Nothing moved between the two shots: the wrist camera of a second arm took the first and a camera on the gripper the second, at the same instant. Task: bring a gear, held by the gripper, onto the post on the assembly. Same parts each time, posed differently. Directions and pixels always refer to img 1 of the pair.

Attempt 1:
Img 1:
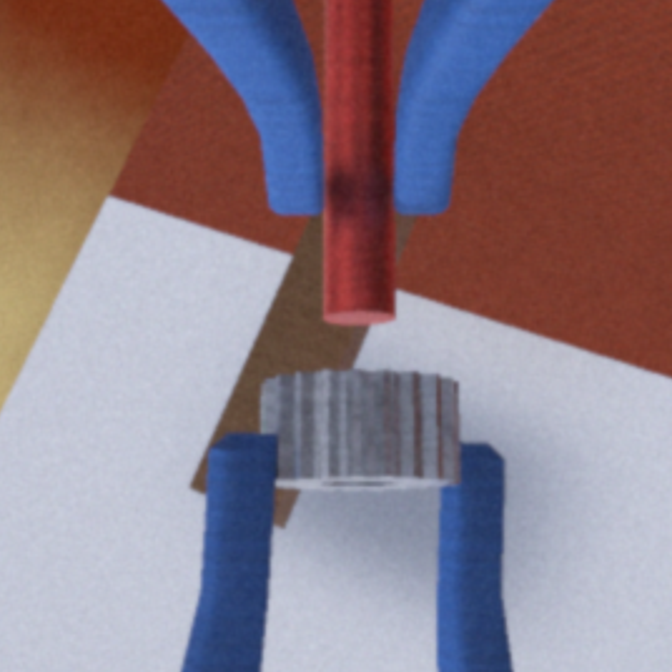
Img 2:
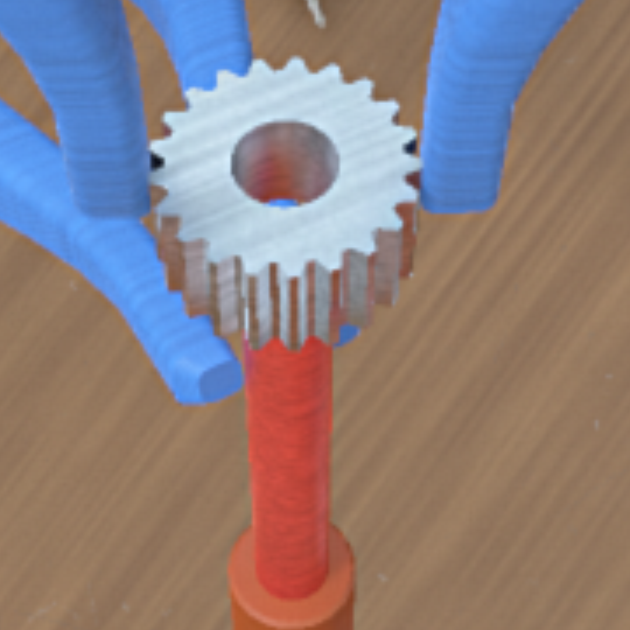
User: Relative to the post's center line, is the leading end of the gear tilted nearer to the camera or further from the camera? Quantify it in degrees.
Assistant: 0°
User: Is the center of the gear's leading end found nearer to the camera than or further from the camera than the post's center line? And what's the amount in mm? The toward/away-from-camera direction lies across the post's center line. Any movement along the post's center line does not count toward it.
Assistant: 0.0 mm
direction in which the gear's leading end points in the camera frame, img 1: [-0.01, -0.96, 0.28]

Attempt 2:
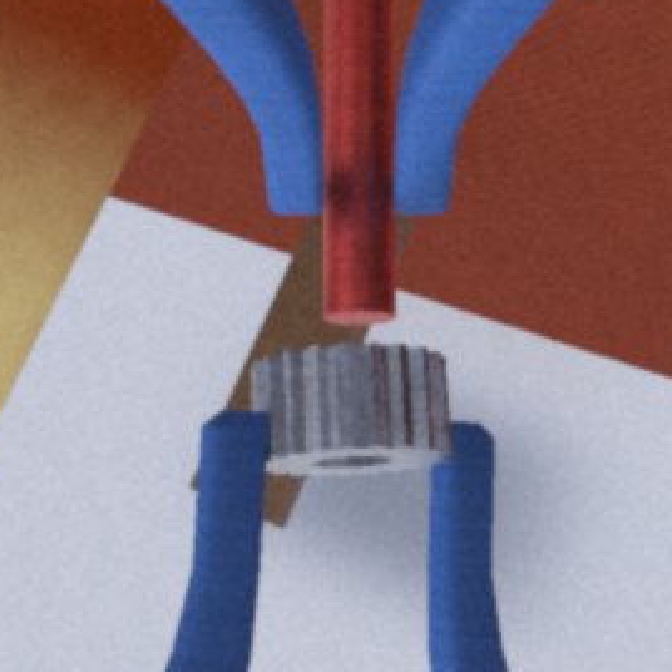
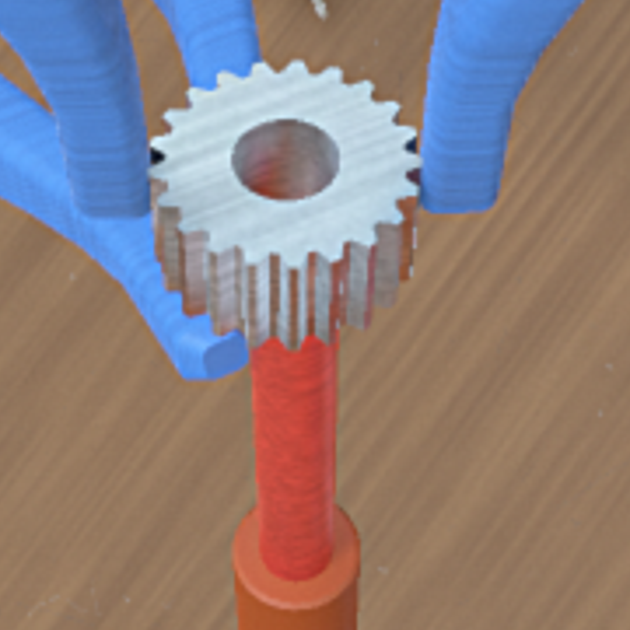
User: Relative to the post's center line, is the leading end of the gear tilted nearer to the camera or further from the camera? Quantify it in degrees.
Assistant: 3° further
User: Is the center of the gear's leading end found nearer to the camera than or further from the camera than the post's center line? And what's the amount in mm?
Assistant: 1.2 mm further
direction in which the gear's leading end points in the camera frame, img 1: [-0.06, -0.94, 0.33]

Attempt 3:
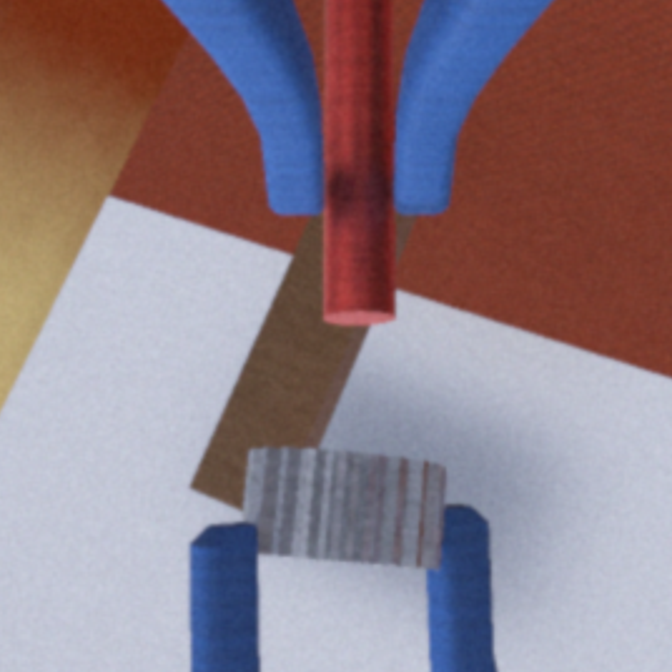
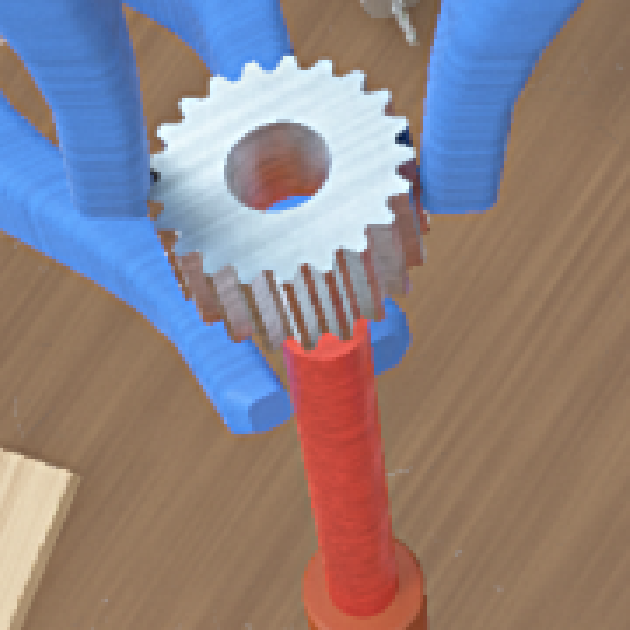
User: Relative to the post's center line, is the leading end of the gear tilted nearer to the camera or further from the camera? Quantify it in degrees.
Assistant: 0°
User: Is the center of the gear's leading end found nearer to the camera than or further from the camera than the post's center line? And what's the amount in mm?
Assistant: 1.3 mm further
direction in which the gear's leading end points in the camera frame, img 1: [0.08, -0.96, 0.27]

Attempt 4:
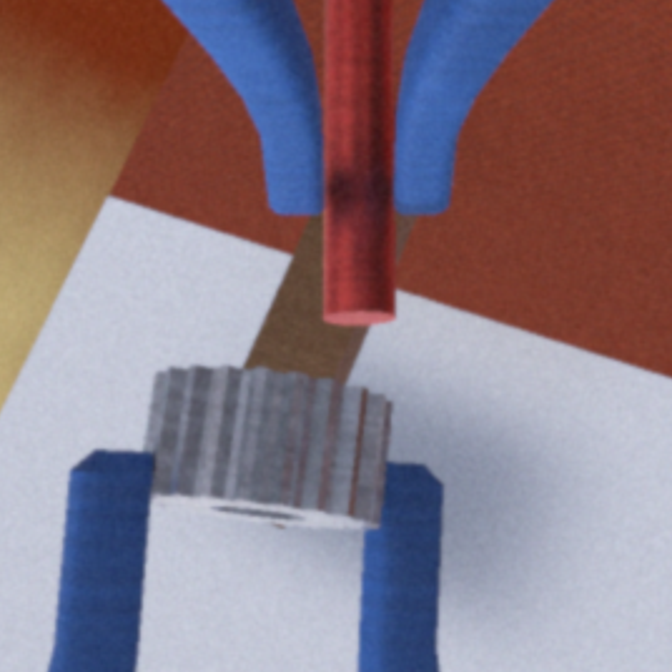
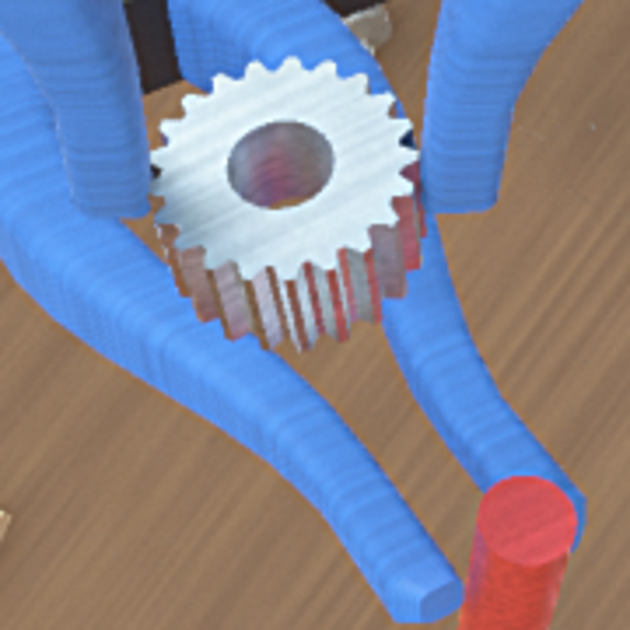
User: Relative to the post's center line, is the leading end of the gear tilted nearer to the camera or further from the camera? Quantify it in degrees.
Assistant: 2° further
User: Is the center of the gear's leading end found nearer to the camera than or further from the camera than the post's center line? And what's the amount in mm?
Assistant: 29.3 mm nearer
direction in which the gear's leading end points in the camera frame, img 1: [0.11, -0.94, 0.32]

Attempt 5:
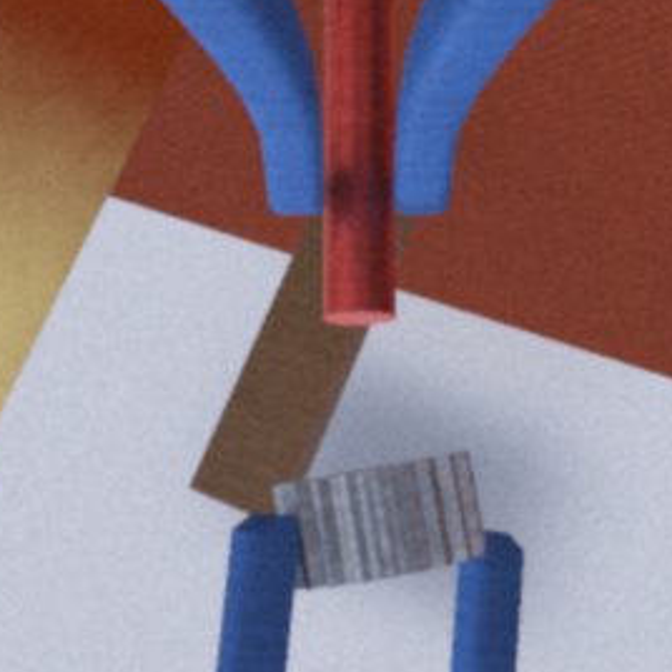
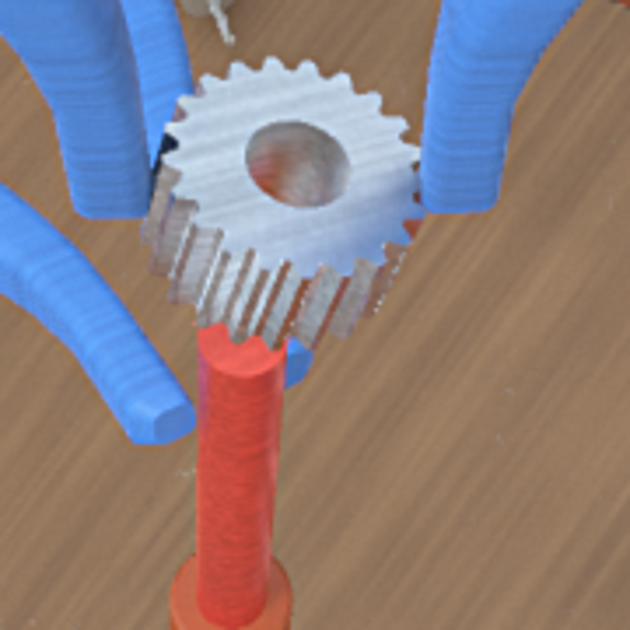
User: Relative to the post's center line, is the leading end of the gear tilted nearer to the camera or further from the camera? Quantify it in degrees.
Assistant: 5° nearer
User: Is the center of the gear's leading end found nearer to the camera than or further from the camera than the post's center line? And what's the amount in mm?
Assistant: 1.5 mm further
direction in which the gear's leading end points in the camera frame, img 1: [-0.18, -0.97, 0.19]

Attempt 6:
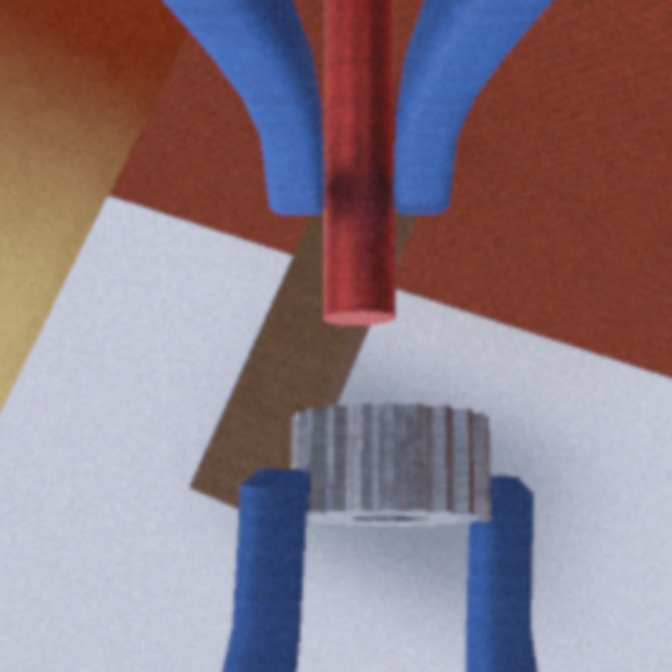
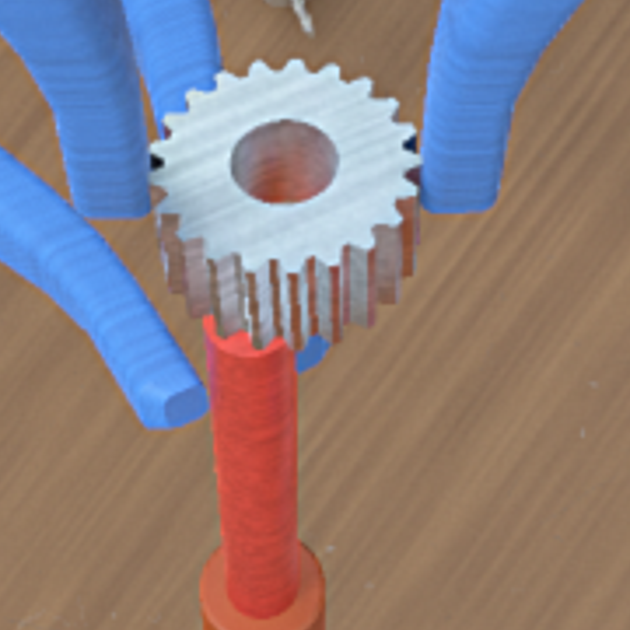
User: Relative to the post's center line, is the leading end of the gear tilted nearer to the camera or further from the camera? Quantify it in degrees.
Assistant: 2° further
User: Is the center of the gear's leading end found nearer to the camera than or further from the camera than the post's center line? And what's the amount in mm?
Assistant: 1.5 mm further
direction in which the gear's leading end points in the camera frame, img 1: [0.00, -0.95, 0.31]
